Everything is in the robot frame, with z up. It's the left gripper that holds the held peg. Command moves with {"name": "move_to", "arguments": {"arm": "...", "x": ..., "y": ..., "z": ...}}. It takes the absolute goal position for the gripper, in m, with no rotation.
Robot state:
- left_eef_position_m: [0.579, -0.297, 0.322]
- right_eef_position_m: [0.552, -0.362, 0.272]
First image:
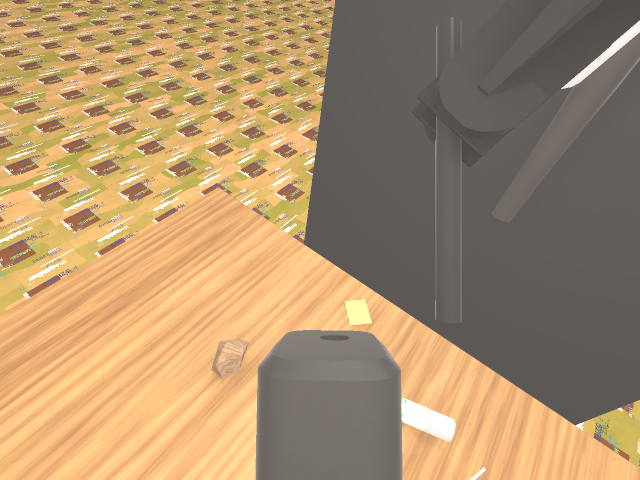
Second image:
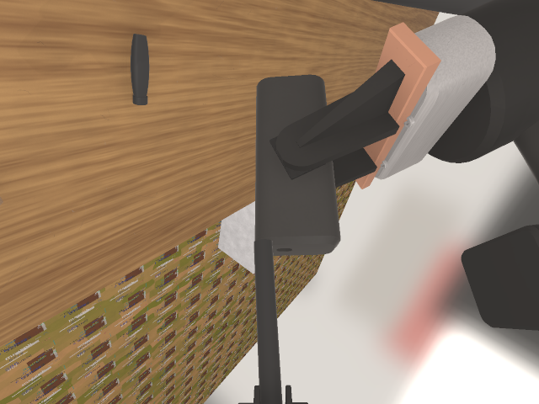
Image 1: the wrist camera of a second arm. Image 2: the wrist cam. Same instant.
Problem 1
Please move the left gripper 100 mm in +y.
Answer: {"name": "move_to", "arguments": {"arm": "left", "x": 0.579, "y": -0.197, "z": 0.322}}
